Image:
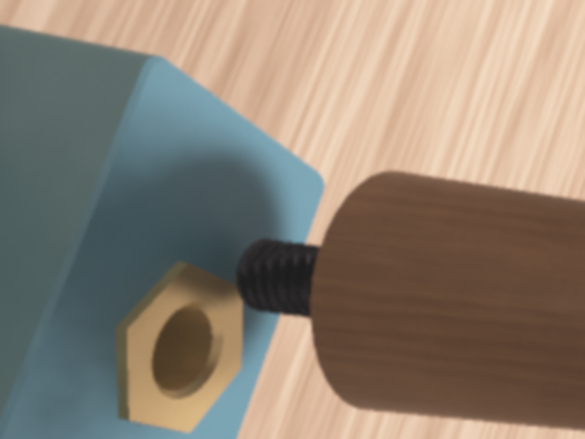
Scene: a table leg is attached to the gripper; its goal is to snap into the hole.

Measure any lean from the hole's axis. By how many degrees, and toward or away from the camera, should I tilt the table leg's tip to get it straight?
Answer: 4 degrees, toward the camera.
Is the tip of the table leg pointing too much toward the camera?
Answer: No
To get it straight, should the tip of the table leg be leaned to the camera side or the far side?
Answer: Lean it 4° to the camera side.
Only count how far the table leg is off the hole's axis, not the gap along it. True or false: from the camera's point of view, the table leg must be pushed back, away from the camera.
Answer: False
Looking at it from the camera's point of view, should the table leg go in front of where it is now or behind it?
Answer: front
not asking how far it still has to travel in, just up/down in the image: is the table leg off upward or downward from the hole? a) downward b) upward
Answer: b
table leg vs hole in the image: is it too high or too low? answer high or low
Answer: high
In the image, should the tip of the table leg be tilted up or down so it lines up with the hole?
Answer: up
